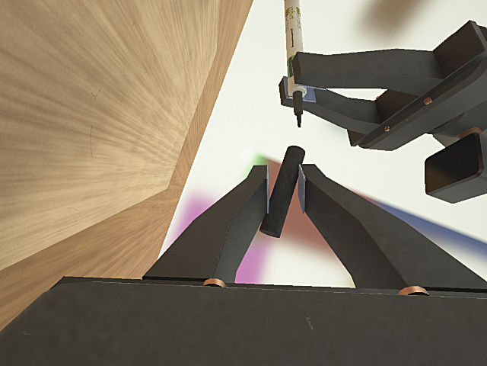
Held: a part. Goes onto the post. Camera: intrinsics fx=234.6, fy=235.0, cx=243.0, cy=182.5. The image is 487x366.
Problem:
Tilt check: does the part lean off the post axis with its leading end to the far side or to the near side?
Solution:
Far side

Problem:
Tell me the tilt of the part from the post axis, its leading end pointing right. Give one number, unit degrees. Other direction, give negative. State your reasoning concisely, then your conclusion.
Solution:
Leading end at (296, 150)
50 mm back along its center line: (269, 232)
If it were straight, that would be at (301, 239)
The difference has a component of 30.5 px left
At about 2.0 px/mm, that's 30.5 / 2.0 = 15.2 mm
Its rear end leans asin(15.2 / 50) = 18° that way, so its leading end points right
So: 18

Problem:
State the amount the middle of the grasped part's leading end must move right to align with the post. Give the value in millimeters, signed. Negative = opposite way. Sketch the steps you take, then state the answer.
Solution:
Leading end at (296, 150), post at (299, 126)
Gap along the axis ≈ 17.3 mm
Pushed straight on, it lands at (294, 125)
Its miss has a component of 4.5 px left
Scale that way ≈ 1.7 px/mm
Offset = 4.5 / 1.7 = 2.6 mm
So: 2.6
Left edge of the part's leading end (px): (287, 149)
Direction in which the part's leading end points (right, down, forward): [0.35, -0.88, 0.34]
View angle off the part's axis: 59 deg
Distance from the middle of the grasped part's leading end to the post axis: 3.6 mm
